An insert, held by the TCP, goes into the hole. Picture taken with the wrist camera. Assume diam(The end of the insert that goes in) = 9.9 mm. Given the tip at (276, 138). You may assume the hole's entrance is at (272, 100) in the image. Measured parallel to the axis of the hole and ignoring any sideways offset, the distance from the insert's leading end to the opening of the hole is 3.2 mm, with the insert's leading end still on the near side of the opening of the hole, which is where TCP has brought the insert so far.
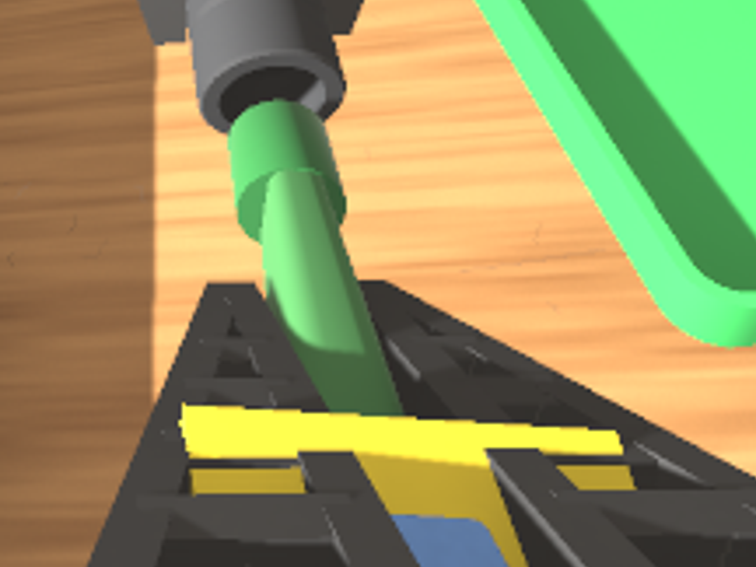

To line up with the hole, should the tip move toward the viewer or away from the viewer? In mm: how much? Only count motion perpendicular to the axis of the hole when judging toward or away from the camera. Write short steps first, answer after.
Tip at (276, 138), hole at (272, 100)
Gap along the axis ≈ 3.2 mm
Pushed straight in, it lands at (271, 113)
Its miss has a component of 12.4 px away from the viewer
Scale that way ≈ 6.0 px/mm
Offset = 12.4 / 6.0 = 2.1 mm
So: Toward, 2.1 mm
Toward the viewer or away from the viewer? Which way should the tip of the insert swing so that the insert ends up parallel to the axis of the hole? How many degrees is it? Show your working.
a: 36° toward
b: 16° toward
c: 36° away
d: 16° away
If it were straight, the insert would be seen about 55° from end-on
It's seen about 39° from end-on
Its tail end leans 55 - 39 = 16° toward the viewer, so its tip points away from the viewer
So: b
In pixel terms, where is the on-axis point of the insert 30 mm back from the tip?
(329, 401)
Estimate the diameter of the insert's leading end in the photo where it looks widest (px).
95 px
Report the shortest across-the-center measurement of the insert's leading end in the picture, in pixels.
73 px
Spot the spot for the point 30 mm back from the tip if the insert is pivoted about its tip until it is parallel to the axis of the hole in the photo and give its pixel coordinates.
(339, 456)
